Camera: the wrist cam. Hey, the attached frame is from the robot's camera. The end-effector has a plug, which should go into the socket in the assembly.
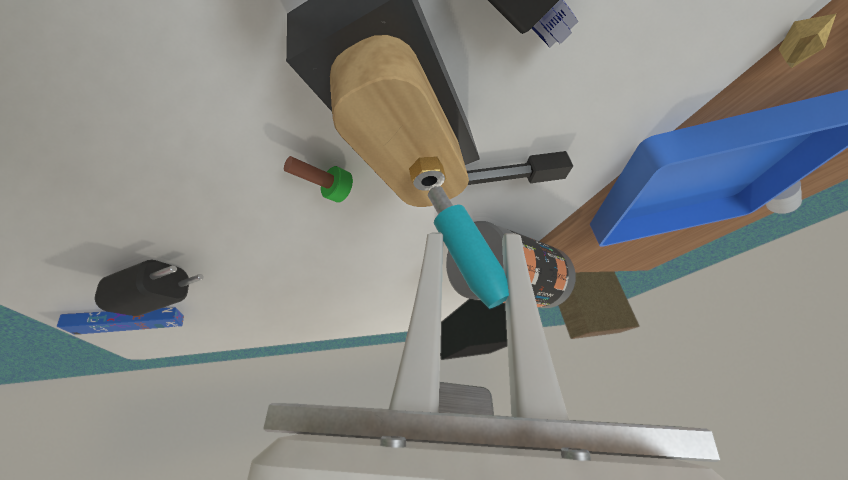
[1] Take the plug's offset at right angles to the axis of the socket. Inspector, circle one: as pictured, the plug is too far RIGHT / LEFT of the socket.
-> Right
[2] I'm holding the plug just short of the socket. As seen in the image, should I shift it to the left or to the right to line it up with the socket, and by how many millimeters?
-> To the left, 1 mm
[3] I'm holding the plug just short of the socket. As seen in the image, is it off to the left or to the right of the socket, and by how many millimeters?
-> To the right, 1 mm
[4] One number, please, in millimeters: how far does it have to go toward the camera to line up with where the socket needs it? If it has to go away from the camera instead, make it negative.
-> -6 mm
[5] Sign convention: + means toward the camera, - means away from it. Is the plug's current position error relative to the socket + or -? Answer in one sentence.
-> The error is +.
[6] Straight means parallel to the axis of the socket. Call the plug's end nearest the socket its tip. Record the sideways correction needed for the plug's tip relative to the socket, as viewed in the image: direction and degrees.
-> Right, 15°
